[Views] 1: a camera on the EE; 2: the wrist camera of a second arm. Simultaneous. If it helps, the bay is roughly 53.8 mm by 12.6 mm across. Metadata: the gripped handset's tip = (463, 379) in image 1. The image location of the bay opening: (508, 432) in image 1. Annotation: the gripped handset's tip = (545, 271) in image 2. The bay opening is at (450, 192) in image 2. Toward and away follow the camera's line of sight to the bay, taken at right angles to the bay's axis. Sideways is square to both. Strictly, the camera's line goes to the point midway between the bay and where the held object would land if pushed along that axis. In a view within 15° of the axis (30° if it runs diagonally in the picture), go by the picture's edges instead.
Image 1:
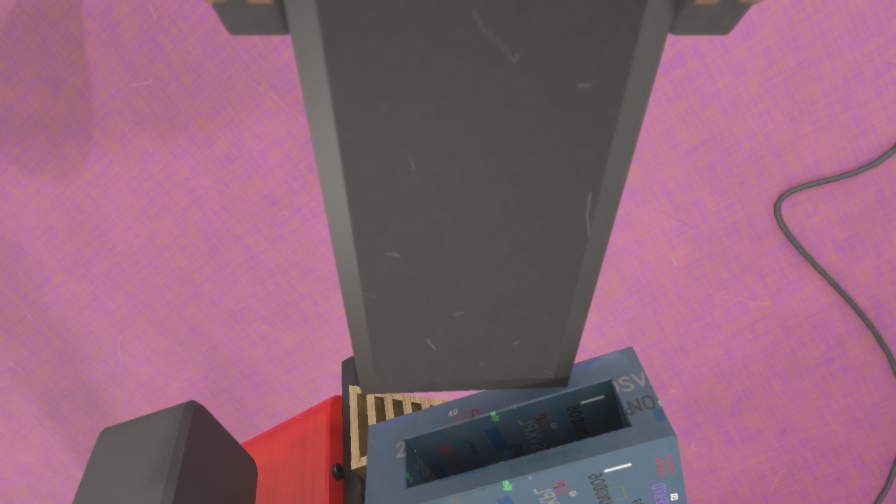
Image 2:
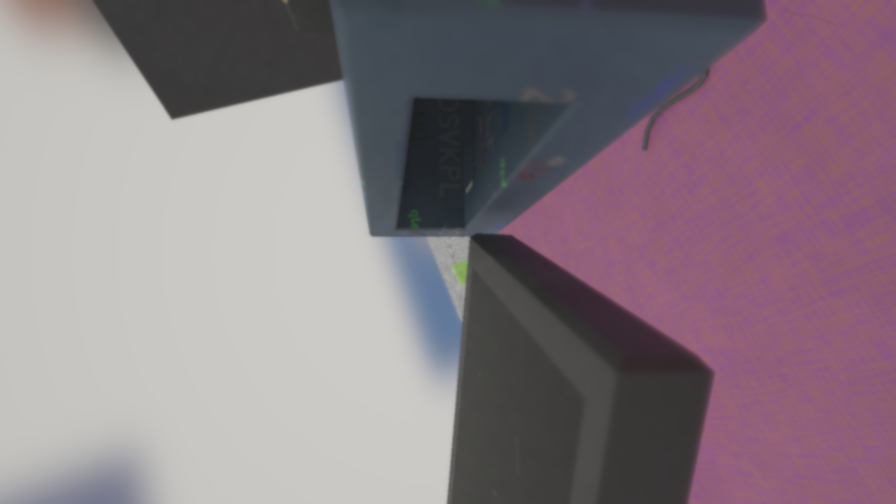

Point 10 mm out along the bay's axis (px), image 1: (496, 410)
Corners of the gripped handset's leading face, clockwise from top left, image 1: (367, 372), (556, 366), (562, 386), (366, 393)
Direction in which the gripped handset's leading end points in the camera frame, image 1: [0.00, 0.75, 0.66]
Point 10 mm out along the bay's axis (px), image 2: (452, 268)
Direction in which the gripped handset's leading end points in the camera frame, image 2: [0.08, -0.97, -0.21]
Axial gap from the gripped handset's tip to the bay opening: 11 mm
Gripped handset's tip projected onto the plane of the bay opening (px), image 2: (540, 179)
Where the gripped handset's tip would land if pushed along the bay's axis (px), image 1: (478, 403)
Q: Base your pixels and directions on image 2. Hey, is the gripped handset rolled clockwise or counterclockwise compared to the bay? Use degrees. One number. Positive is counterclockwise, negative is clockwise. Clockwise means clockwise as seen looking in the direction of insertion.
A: -3
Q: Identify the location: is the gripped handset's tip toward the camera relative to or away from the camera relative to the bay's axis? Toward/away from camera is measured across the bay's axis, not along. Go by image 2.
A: Toward
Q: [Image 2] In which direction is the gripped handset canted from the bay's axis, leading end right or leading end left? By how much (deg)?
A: 8° right
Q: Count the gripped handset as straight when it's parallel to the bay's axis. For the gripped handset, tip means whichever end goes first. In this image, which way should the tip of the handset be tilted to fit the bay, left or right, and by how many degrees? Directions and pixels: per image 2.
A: Left, 8 degrees
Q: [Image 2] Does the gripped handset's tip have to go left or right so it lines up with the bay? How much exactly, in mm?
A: 11 mm left
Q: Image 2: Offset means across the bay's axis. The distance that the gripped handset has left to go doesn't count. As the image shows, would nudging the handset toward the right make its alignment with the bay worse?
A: Yes
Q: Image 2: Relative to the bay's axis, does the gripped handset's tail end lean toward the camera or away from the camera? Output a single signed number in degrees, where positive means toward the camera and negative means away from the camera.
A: -20
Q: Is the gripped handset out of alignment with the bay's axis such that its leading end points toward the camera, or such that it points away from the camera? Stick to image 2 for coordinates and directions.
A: Toward
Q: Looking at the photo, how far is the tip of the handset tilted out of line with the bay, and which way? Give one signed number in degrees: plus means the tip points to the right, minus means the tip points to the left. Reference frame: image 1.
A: -19°
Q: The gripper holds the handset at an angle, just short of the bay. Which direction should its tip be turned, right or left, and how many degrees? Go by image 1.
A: Right, 19 degrees
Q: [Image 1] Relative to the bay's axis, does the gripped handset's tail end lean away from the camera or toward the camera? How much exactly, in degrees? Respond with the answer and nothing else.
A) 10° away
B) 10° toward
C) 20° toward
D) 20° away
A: B
